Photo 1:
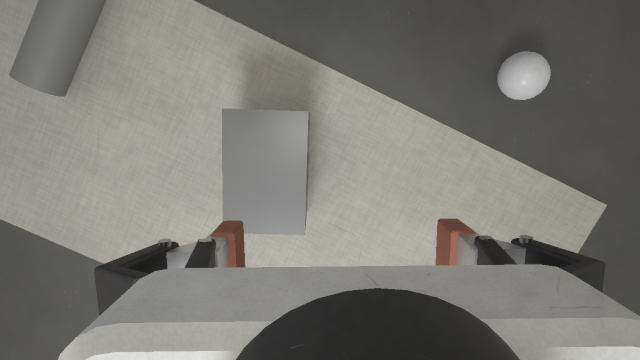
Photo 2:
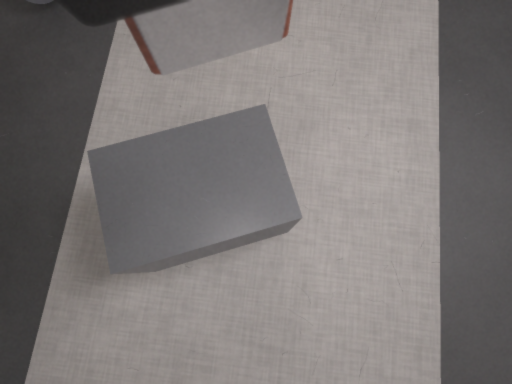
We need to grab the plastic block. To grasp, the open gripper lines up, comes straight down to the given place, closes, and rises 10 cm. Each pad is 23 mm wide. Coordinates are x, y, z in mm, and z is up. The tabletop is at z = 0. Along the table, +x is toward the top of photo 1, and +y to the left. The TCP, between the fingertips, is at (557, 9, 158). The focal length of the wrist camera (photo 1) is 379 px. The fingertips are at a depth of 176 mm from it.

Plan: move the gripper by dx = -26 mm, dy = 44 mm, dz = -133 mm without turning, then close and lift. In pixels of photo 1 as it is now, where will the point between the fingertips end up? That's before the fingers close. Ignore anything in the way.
(277, 222)

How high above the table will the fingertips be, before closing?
25 mm

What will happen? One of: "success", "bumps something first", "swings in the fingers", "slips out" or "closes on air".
success
